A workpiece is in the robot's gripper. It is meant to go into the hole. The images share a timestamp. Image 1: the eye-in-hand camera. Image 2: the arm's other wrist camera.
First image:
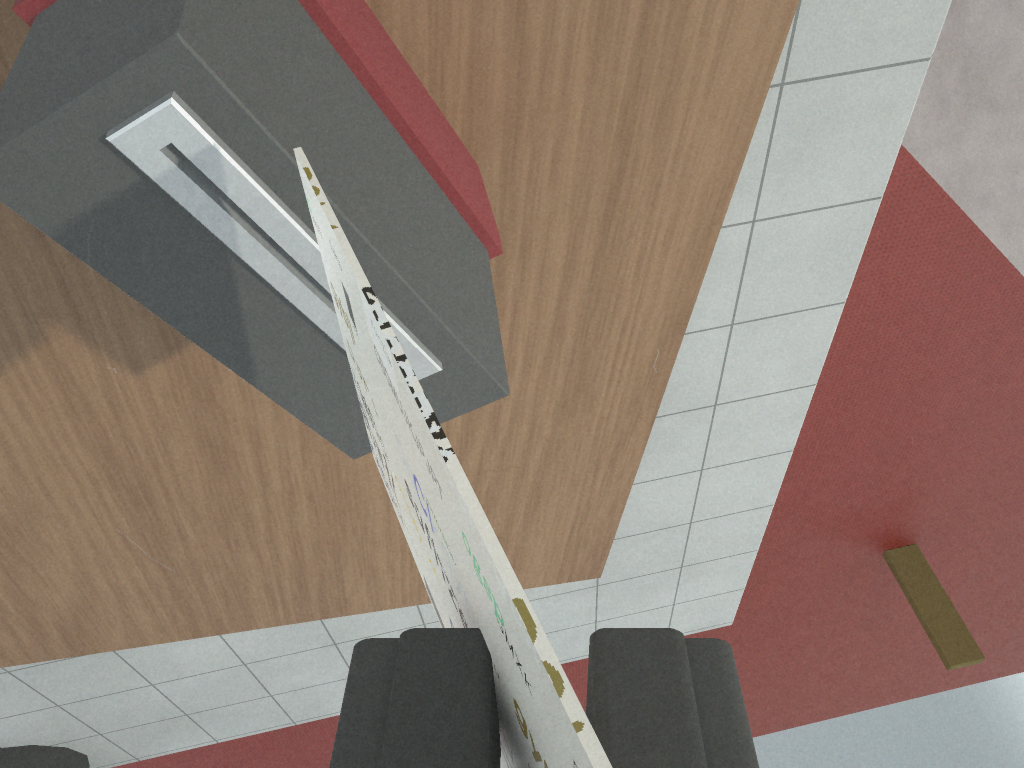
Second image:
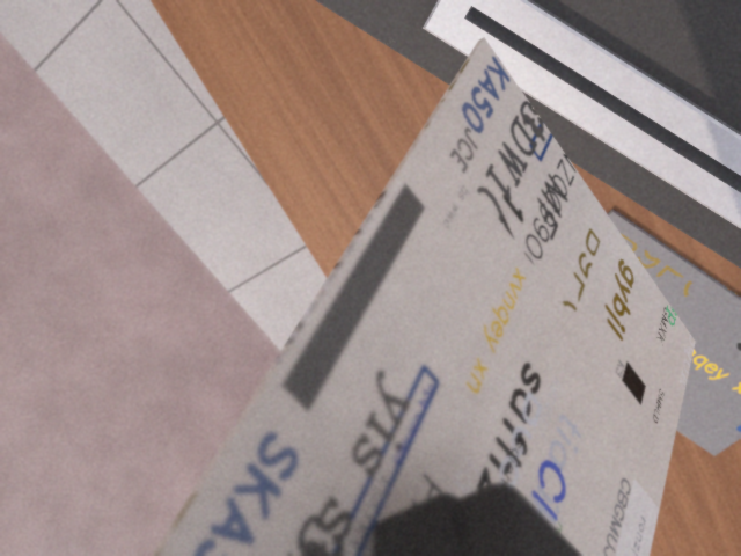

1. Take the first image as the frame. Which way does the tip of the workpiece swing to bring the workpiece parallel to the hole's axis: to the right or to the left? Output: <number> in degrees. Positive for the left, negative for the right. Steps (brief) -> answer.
Tip at [343, 327]
50 mm back along its center line: [471, 626]
If it were straight, that would be at [340, 695]
The difference has a component of 122.6 px to the right
At about 10.24 px/mm, that's 122.6 / 10.24 = 12.0 mm
Its back end leans asin(12.0 / 50) = 14° that way, so its tip points to the left
So: -14

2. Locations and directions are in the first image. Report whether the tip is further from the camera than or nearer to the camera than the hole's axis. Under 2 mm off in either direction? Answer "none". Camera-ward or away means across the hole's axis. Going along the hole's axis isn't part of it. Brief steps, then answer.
The first image: tip at [343, 327], hole at [303, 276]
The second image: tip at [597, 203], hole at [632, 116]
Let g be the gap along the axis, d the offset away from the first image's camera, and s the offset to the right in the first image
s ≈ 5.8 mm
In the first image it looks 6.6 mm out along the axis: 0.69 g + 0.72 d - 0.02 s = 6.6
In the second image it looks 11.2 mm out along the axis: 0.31 g - 0.91 d + 0.28 s = 11.2
Solving: g = 15.3 mm, d = -5.3 mm
So: Nearer

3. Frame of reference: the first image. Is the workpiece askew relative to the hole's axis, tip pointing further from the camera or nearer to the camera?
Further

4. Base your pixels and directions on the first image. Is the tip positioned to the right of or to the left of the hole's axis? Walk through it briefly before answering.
Tip at [343, 327], hole at [303, 276]
Gap along the axis ≈ 15.2 mm
Pushed straight in, it lands at [343, 252]
Its miss has a component of 39.3 px to the right
Scale that way ≈ 6.79 px/mm
Offset = 39.3 / 6.79 = 5.8 mm
So: Right

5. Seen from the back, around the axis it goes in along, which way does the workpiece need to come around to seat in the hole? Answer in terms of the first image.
Counterclockwise

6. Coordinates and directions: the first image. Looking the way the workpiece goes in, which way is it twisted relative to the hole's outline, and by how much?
Clockwise, 26°
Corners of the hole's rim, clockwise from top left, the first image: [161, 151], [173, 144], [406, 366], [397, 371]
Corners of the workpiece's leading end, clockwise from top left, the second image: [485, 48], [491, 45], [691, 333], [685, 335]
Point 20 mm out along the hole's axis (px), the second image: [630, 168]
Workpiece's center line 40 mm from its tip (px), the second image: [506, 448]
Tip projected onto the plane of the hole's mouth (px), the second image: [602, 161]
